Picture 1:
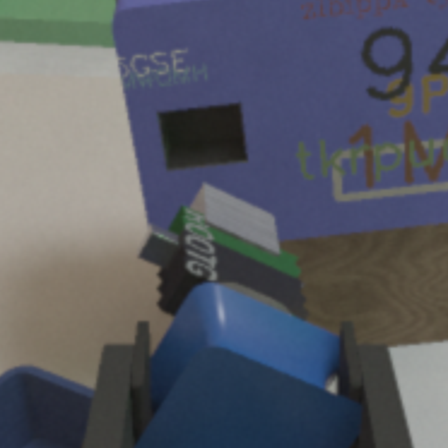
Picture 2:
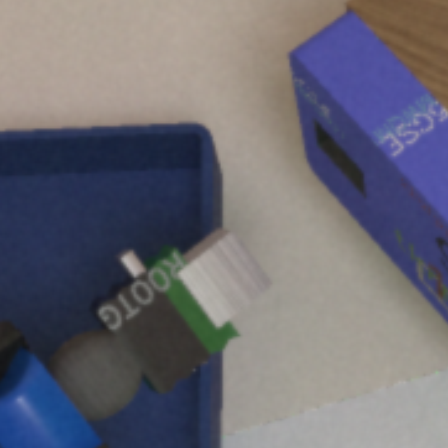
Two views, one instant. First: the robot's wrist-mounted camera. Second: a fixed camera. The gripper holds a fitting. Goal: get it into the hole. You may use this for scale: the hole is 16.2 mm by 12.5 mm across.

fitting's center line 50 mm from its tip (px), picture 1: (241, 385)

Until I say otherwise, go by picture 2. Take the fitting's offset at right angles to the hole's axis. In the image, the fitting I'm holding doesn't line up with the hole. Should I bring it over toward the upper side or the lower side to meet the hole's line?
upper

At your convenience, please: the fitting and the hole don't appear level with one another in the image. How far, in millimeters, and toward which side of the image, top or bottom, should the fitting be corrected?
Toward the top, 5 mm
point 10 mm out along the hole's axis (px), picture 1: (202, 159)
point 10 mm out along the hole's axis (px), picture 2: (301, 185)

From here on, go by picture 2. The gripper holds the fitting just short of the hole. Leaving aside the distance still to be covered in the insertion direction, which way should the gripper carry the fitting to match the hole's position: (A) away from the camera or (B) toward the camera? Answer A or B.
B
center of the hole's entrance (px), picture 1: (203, 137)
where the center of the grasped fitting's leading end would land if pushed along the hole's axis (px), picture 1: (223, 154)
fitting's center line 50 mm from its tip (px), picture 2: (51, 408)
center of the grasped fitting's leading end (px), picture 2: (246, 255)

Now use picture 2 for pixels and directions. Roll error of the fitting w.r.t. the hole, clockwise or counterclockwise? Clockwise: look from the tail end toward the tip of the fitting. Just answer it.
clockwise
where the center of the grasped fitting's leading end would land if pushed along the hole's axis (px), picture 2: (351, 178)
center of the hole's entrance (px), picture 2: (339, 158)

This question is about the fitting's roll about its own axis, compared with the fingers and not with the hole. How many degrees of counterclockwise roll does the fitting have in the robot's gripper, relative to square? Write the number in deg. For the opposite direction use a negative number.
-28
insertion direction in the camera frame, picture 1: [-0.01, -0.57, 0.82]
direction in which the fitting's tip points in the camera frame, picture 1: [-0.05, -0.56, 0.82]
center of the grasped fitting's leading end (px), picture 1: (225, 220)
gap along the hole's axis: 28 mm
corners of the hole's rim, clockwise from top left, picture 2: (313, 117), (362, 171), (365, 197), (318, 145)
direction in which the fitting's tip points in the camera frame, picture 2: [0.74, -0.61, 0.29]

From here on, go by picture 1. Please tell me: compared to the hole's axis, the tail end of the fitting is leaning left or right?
right
